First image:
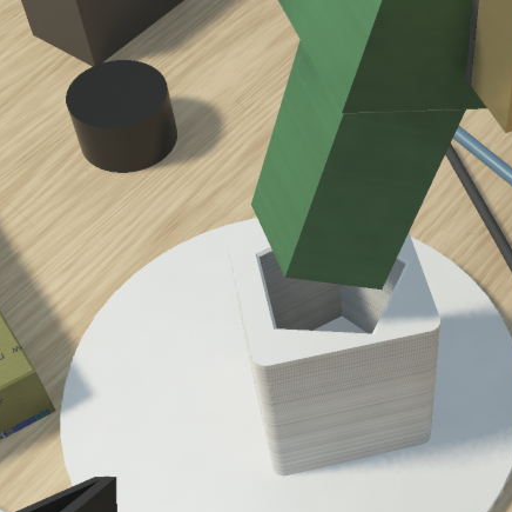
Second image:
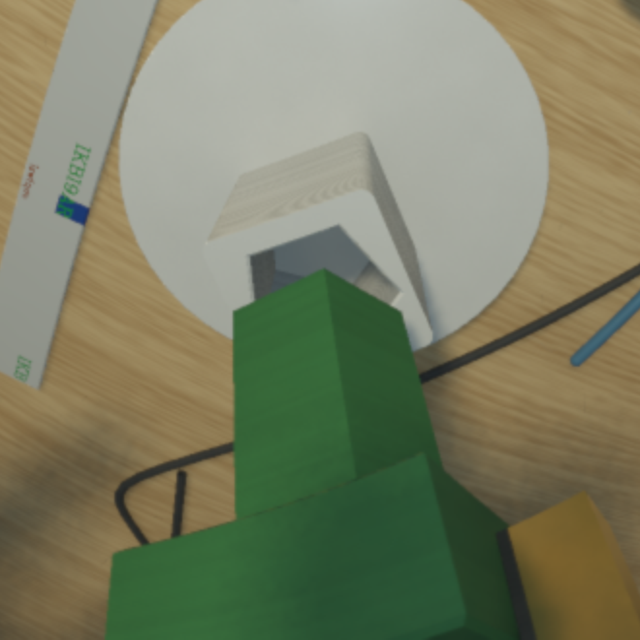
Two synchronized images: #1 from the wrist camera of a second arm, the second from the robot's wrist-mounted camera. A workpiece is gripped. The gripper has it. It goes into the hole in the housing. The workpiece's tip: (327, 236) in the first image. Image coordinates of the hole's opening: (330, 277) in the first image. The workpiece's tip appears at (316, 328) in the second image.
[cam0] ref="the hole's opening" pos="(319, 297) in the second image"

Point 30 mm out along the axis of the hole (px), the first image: (324, 187)
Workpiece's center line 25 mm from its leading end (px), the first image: (360, 151)
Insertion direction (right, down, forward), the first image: [-0.01, 0.59, 0.81]
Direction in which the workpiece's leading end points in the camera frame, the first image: [-0.31, 0.63, 0.71]
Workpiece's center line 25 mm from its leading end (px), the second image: (328, 421)
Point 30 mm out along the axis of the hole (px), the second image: (311, 367)
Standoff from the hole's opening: 14.3 mm
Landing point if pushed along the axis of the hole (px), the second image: (319, 297)
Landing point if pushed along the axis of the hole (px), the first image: (330, 277)
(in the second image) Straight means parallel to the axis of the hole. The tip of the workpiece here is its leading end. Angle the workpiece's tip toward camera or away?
away
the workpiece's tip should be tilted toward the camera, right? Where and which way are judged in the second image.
no
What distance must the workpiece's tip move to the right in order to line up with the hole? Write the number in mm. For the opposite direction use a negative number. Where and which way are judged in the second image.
0.0
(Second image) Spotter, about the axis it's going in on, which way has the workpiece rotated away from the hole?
Counterclockwise
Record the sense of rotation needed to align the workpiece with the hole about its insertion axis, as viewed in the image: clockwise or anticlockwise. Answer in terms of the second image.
clockwise
